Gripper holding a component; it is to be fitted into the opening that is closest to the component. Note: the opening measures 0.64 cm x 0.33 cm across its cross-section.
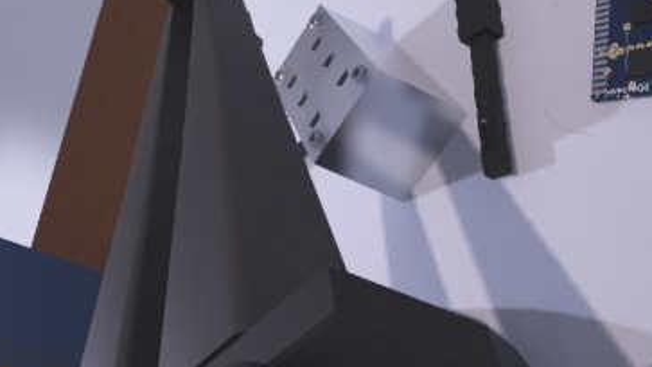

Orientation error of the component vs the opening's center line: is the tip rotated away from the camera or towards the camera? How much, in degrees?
Can't tell exactly from this view: somewhere between 13° towards and 15° away. I'd look again from closer, or from another side.
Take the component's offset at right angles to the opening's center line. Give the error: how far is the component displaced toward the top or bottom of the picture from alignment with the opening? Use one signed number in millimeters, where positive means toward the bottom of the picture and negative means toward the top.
+3 mm
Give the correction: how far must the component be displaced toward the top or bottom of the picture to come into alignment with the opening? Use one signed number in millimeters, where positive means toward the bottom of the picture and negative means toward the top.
-3 mm
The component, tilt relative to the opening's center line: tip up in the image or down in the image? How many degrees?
Hard to tell from this view: somewhere between 7° down and 35° down. I'd look again from closer, or from another side.
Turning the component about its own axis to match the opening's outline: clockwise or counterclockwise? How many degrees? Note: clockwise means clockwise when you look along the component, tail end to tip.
Unclear from this view: somewhere between 22° clockwise and 23° counterclockwise. I'd look again from closer, or from another side.
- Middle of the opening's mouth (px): (342, 78)
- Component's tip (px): (258, 48)
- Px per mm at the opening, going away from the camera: 1.7
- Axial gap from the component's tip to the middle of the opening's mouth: 0.030 m
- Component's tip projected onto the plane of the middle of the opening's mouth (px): (337, 85)
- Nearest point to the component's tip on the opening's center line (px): (263, 40)
